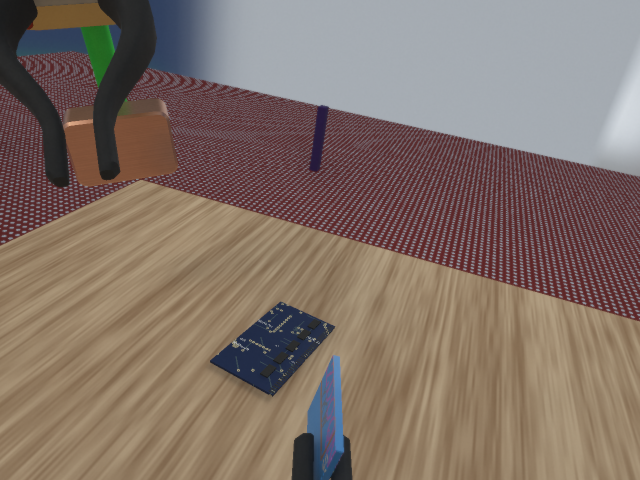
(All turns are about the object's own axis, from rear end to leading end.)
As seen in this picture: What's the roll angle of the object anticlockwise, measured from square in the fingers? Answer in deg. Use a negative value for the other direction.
-18
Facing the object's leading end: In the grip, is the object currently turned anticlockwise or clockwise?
Anticlockwise
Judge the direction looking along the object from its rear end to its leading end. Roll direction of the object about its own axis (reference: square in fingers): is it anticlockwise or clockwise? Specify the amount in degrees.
Clockwise, 18°
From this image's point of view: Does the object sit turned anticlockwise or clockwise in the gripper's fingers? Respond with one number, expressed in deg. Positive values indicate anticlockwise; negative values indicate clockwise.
-18
